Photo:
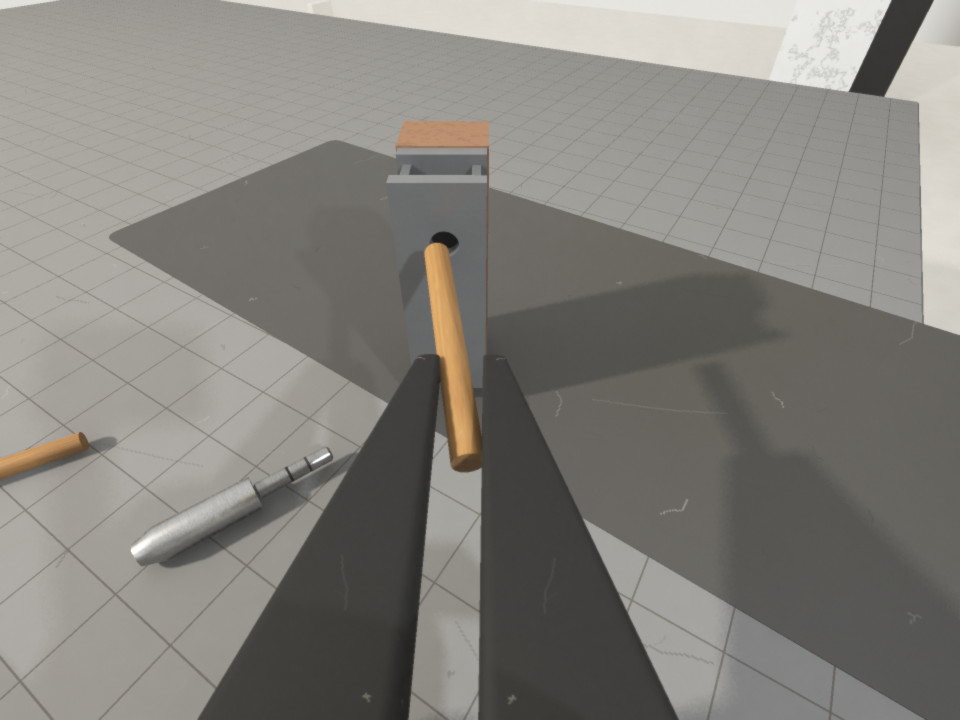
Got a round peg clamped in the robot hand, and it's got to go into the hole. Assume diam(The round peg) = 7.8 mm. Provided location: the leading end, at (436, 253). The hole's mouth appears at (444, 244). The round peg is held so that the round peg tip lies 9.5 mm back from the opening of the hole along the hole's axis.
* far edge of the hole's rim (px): (442, 257)
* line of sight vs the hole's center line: 32 degrees
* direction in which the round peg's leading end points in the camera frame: [-0.15, -0.73, 0.67]
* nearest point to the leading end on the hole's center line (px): (442, 260)
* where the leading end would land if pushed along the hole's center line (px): (438, 237)
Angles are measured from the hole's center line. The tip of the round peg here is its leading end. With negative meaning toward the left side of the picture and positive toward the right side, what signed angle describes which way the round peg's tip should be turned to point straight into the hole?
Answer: +10°
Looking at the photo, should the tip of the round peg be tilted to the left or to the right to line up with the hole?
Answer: To the right.
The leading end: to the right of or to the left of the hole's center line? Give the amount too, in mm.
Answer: left, 2.1 mm
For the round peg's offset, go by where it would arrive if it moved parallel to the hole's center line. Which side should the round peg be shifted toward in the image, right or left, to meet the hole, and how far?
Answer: Right, 2.1 mm
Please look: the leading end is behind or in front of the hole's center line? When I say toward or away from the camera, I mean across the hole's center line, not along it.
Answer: in front
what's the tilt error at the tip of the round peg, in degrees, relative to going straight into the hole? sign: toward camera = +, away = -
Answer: +2°
